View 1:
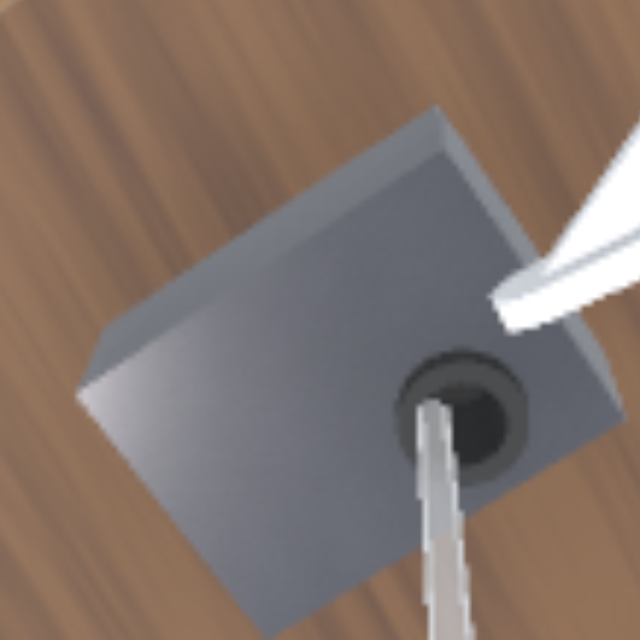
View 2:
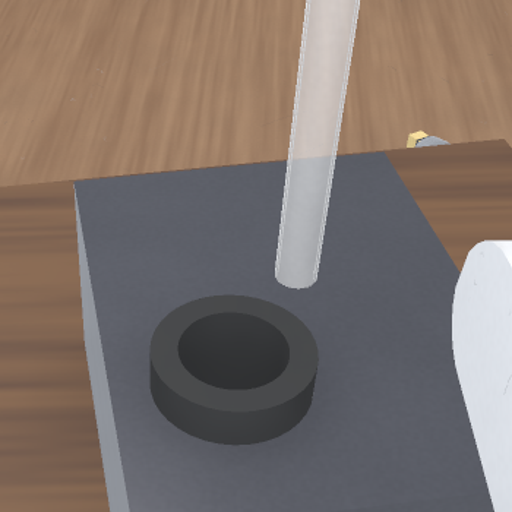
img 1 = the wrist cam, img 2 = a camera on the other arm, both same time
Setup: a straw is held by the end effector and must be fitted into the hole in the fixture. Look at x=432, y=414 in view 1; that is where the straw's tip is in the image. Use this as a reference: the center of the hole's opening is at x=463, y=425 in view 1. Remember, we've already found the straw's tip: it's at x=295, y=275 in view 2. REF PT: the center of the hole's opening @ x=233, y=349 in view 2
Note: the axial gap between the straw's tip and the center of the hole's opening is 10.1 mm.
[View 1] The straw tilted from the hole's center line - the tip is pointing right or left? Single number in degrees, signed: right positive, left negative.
0

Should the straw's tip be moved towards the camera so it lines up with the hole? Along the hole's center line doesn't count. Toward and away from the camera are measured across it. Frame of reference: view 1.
no

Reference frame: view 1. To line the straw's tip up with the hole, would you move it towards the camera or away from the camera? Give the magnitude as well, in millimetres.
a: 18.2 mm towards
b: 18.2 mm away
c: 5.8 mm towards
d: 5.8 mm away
d
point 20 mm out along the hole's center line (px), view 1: x=468, y=471
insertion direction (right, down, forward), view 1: [0.01, -0.42, 0.91]
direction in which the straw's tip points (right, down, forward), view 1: [0.01, -0.42, 0.91]
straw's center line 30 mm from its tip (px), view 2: x=327, y=38
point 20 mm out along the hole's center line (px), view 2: x=244, y=219
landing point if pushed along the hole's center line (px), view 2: x=287, y=336
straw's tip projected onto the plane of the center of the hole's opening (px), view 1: x=431, y=393
